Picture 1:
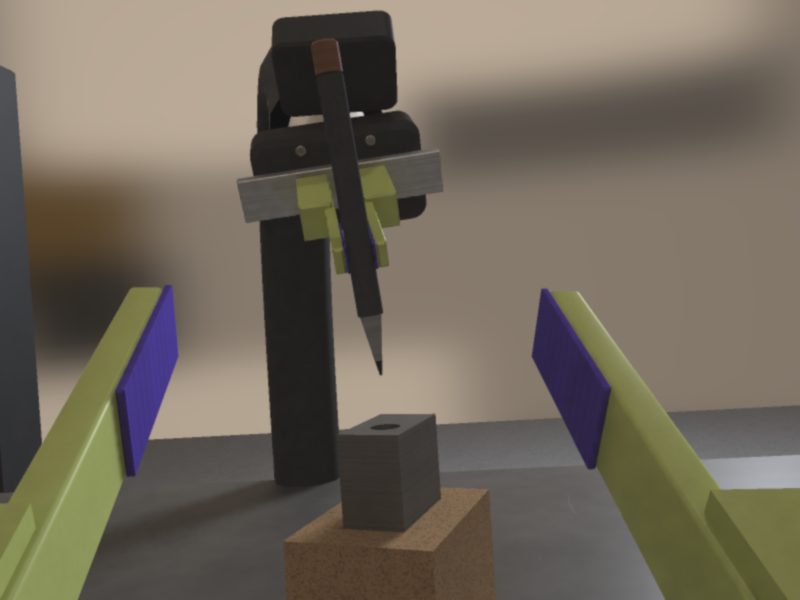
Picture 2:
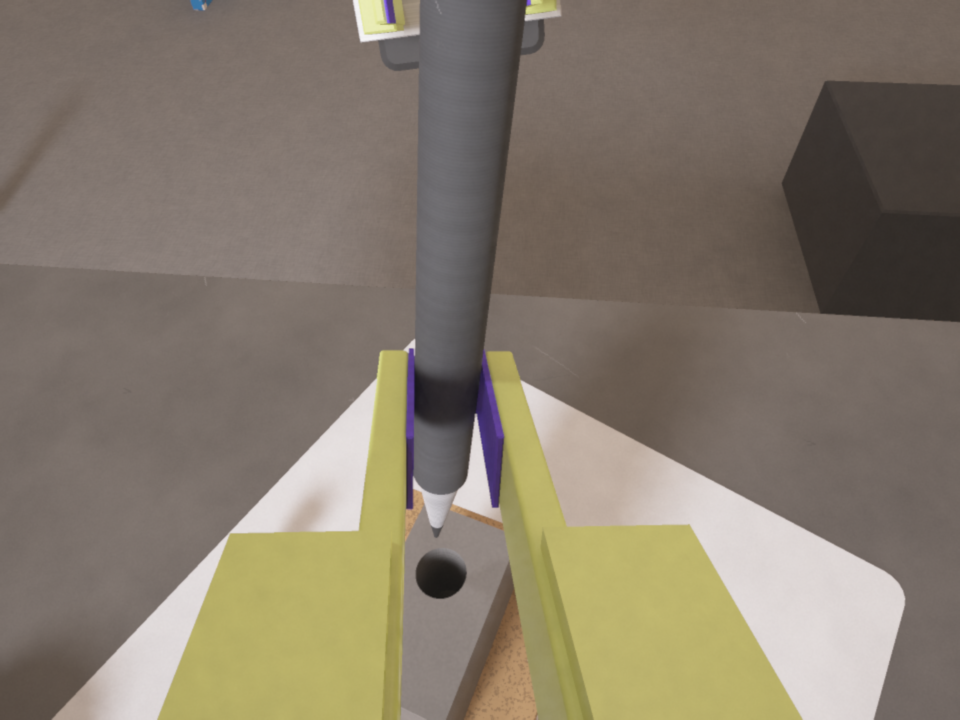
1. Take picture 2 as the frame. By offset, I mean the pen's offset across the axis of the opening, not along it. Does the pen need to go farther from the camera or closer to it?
Closer to the camera, by 1 mm.
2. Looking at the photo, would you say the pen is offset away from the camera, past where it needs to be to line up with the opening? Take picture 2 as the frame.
Yes
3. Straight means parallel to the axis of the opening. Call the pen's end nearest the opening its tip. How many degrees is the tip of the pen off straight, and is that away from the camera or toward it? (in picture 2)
4°, toward the camera
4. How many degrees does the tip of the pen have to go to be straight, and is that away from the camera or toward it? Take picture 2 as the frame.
4°, away from the camera
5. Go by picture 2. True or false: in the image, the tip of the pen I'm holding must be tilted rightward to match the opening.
True
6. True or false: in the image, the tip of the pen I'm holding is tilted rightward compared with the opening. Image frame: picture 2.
False
